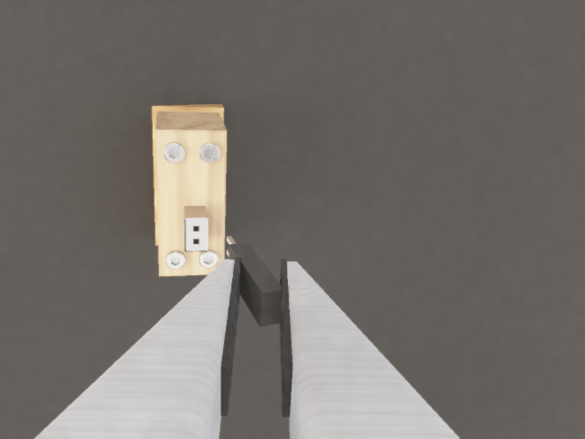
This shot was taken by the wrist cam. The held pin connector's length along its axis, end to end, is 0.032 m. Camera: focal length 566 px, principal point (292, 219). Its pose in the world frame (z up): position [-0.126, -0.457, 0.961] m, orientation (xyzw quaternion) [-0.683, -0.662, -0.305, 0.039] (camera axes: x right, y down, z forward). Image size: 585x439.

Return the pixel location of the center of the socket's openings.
(196, 235)
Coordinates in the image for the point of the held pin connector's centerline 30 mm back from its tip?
(269, 304)
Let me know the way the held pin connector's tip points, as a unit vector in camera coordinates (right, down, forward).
[-0.36, -0.35, 0.86]
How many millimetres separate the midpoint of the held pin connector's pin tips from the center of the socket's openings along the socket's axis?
7.8 mm
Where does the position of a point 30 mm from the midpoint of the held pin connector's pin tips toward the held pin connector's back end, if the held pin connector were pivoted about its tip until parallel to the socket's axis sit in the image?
(243, 308)
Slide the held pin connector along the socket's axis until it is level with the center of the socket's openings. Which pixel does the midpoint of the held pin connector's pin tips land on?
(225, 232)
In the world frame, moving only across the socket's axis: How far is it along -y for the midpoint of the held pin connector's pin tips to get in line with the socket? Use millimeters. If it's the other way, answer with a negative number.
7.1
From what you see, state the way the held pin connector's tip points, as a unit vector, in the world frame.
[0.01, 0.11, -0.99]
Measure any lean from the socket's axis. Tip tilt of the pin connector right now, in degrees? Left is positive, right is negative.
+9.7°
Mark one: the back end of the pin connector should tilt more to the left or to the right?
left
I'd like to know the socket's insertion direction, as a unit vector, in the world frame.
[0.00, 0.28, -0.96]
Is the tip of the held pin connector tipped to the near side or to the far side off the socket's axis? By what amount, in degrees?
near side, 1.2 degrees
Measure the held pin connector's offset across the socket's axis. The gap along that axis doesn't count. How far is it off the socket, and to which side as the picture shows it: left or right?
7.5 mm to the right
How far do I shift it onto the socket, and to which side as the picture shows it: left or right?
7.5 mm to the left
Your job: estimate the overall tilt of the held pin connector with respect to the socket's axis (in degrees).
9.8 degrees
